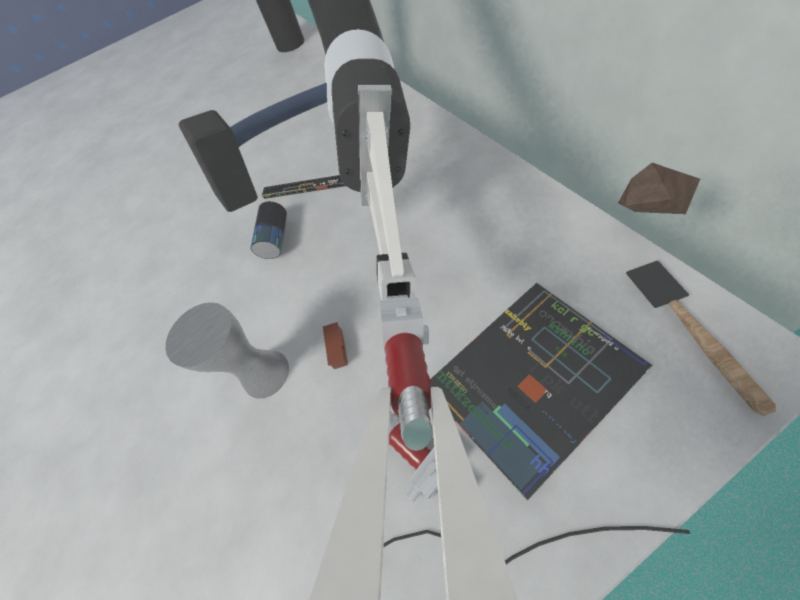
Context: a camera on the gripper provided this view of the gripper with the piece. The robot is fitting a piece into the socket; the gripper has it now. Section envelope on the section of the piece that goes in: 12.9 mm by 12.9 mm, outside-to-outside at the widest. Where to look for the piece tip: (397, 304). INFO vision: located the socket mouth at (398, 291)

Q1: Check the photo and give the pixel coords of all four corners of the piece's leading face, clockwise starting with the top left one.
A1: (385, 296), (407, 294), (408, 312), (386, 314)

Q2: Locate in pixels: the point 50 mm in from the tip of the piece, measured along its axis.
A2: (407, 370)

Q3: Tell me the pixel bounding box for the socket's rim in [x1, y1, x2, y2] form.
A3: [386, 281, 410, 302]

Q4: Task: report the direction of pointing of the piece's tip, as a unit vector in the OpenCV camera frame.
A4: [-0.10, -0.58, 0.81]

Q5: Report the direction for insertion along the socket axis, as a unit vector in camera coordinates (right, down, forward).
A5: [-0.17, -0.63, 0.76]

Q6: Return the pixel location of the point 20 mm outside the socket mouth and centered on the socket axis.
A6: (404, 314)

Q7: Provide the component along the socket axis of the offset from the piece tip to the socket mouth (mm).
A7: 11.5 mm

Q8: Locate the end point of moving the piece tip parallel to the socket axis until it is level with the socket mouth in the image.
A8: (393, 292)

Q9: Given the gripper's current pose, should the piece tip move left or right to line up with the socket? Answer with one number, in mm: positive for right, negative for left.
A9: 2.8

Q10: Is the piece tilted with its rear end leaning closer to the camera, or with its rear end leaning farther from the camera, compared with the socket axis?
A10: Closer

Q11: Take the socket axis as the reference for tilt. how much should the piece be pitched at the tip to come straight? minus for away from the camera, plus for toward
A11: +5°

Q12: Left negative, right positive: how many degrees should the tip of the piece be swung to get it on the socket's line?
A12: -3°

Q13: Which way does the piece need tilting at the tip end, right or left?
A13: Left
